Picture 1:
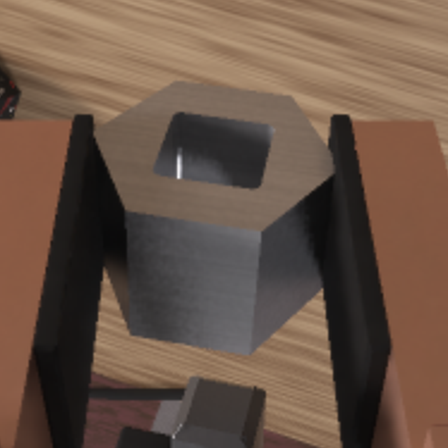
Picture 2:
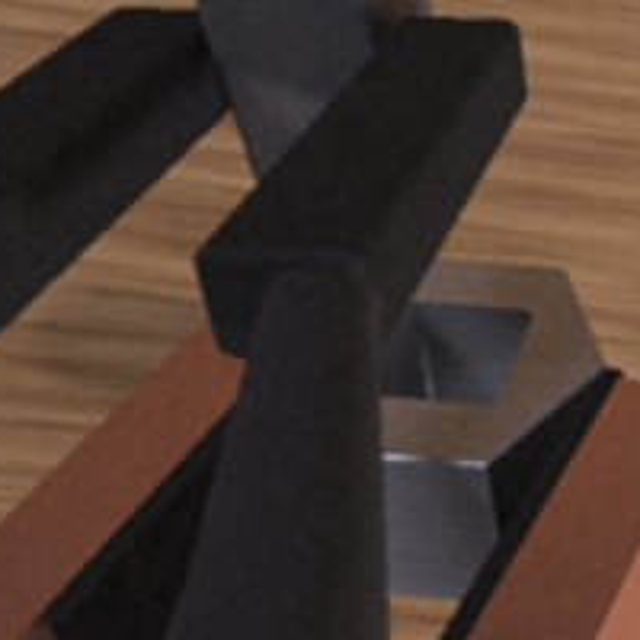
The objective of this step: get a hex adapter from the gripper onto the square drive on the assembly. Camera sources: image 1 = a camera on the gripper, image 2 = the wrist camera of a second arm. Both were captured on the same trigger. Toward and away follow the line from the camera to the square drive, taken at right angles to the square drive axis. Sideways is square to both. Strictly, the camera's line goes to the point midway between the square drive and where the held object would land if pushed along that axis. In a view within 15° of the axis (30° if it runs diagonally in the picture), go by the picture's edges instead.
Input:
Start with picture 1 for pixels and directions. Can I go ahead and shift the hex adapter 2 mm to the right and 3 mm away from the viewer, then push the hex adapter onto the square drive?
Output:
Not yet. That move goes the wrong way. Tilt the hex adapter's tail end 2° to the left, pivoting on its leading end. Turn it 3° clockwise, as seen from its tail end. Move the hex adapter 2 mm to the right and 3 mm toward the viewer. Then guide it straight on.
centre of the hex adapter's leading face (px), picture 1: x=209, y=273
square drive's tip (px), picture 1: x=219, y=406
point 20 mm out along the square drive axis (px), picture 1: x=220, y=321
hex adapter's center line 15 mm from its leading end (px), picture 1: x=213, y=192
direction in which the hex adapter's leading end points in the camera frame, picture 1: [-0.04, 0.73, 0.68]
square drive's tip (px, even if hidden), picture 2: x=362, y=156
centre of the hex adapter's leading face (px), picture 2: x=451, y=350
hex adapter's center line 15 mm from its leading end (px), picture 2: x=470, y=448
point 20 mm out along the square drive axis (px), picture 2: x=406, y=324
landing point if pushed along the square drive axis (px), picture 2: x=400, y=137
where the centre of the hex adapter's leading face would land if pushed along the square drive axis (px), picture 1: x=209, y=389
